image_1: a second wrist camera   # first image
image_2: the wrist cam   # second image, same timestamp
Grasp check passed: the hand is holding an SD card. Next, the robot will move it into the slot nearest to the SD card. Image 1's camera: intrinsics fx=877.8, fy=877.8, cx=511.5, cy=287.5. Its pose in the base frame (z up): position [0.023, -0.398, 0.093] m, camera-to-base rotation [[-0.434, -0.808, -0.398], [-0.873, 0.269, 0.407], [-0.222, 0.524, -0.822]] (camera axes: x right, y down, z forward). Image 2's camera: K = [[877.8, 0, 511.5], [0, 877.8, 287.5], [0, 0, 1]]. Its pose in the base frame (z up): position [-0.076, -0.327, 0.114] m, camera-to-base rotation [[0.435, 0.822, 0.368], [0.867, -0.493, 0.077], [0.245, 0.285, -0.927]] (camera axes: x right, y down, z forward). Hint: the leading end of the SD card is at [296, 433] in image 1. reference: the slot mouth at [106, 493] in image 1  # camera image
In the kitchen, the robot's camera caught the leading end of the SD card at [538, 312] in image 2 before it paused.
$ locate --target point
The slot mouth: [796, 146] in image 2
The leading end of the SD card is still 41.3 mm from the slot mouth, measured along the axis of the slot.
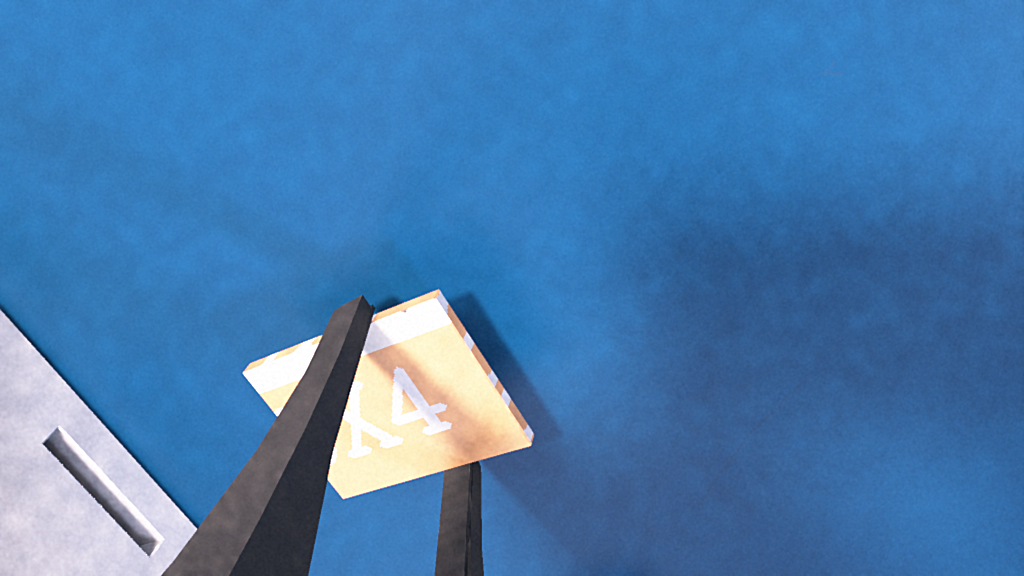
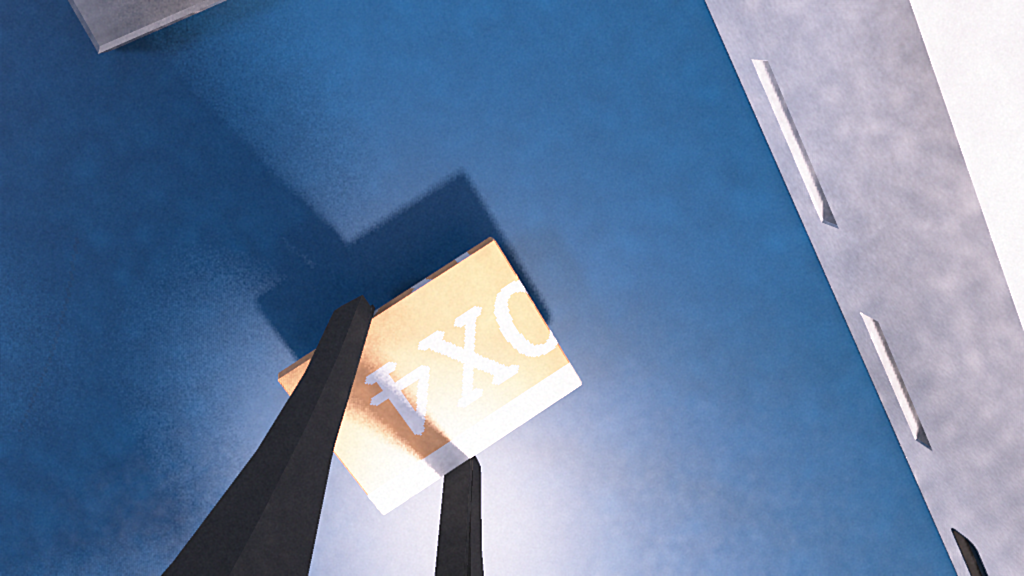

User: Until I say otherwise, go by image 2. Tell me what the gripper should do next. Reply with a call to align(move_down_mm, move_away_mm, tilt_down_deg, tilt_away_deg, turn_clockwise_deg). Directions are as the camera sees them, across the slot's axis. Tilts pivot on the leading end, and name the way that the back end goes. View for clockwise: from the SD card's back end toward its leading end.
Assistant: align(0.0, 0.5, 0, 0, 0)
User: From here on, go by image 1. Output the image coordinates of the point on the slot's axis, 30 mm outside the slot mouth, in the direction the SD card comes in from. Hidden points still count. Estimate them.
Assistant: [239, 449]
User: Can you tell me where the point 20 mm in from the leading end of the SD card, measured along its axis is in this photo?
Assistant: [410, 395]
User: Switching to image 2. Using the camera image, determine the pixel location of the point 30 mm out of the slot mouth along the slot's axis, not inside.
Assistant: [610, 266]
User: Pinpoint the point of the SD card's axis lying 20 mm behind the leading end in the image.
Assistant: [409, 395]
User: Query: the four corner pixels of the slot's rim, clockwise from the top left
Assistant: [753, 61], [767, 62], [837, 226], [822, 221]
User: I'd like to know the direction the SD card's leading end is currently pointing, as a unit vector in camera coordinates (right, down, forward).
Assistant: [0.84, -0.54, 0.05]
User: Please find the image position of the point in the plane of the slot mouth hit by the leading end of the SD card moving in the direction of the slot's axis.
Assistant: [797, 145]
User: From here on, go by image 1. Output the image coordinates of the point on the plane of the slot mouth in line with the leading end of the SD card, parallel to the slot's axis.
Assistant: [105, 496]
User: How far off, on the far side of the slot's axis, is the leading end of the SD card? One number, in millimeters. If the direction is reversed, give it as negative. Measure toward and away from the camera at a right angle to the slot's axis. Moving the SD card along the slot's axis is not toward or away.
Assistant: 0
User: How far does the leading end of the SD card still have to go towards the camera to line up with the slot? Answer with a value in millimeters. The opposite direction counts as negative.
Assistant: 0
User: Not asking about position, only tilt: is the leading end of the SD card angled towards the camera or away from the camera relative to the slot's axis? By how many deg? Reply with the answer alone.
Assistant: 0°
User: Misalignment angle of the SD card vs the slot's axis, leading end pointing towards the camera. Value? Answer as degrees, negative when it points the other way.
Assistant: 0
